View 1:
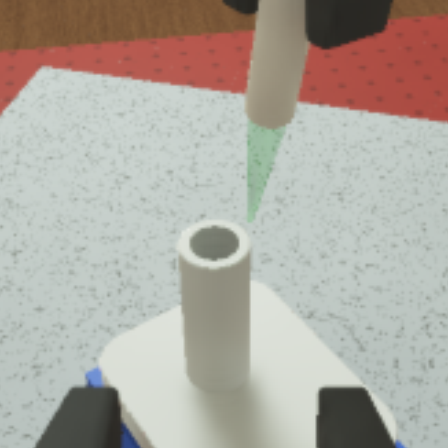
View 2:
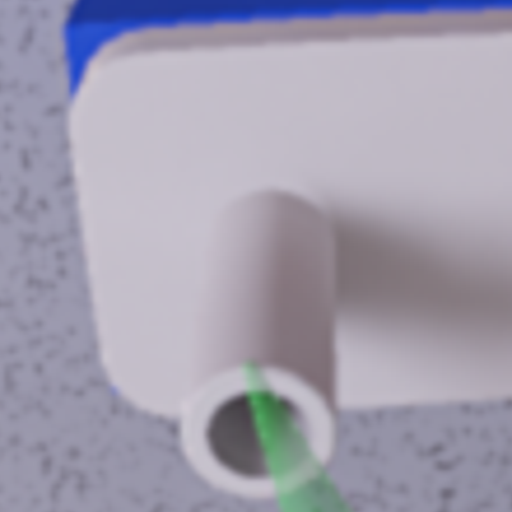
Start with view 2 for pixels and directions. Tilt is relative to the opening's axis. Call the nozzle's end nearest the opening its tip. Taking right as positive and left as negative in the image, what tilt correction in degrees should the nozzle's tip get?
16°
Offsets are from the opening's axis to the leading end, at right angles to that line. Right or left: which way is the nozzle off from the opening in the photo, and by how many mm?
Left, 1.3 mm
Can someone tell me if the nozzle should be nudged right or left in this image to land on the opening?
It should be nudged right.
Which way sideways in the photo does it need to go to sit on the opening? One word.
right
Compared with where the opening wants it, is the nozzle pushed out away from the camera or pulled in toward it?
Pulled in
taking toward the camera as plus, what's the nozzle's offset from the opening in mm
+9.3 mm
